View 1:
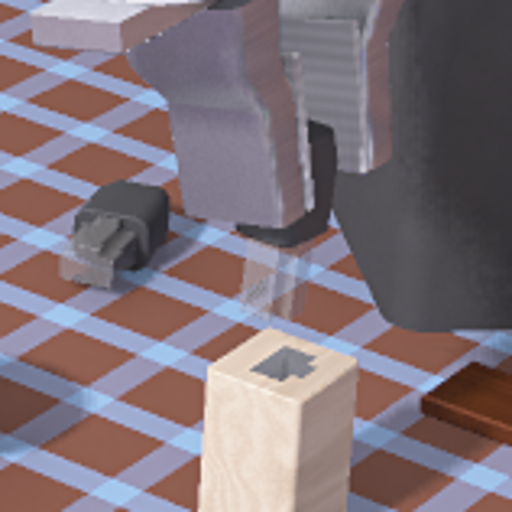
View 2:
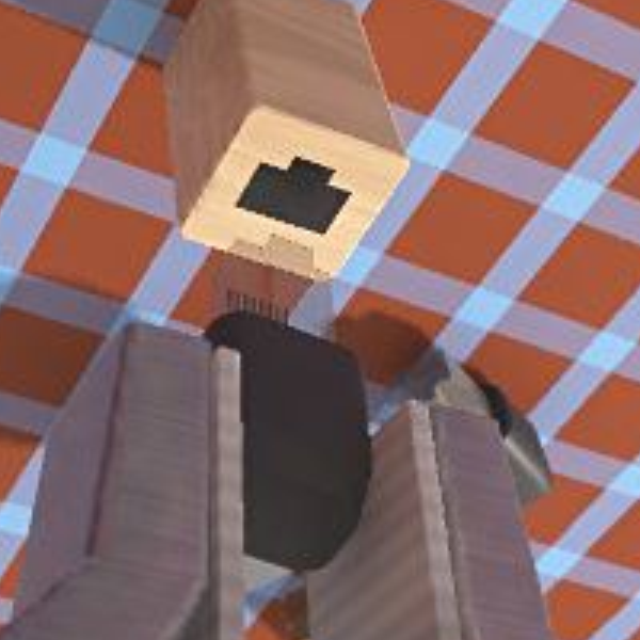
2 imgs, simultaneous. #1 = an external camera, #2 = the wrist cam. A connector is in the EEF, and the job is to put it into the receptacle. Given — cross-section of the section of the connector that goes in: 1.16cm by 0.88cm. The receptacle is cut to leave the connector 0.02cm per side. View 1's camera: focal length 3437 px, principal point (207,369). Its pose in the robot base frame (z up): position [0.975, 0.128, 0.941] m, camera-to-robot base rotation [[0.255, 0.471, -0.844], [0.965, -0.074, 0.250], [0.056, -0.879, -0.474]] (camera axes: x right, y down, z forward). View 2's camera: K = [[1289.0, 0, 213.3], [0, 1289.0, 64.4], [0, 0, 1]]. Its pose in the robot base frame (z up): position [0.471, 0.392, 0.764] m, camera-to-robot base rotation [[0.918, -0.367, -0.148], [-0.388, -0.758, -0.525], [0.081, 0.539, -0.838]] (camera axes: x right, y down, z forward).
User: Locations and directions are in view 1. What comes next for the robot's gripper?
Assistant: Tilt the connector's rear end 4° left and 6° toward the camera, pivoting on its leading end. Shift the connector 3.1 mm right and 3.9 mm toward the camera. Then push it straight in.
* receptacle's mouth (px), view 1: (283,363)
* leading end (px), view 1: (270,308)
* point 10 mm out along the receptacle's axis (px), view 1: (287,314)
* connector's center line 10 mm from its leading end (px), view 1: (277,256)
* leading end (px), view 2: (270,275)
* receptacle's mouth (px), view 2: (293,199)
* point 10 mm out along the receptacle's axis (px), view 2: (305,256)
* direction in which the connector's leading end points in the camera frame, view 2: [0.03, -0.50, 0.87]
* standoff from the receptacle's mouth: 9.0 mm
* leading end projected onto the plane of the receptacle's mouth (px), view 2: (261,223)
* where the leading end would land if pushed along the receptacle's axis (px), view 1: (267,352)
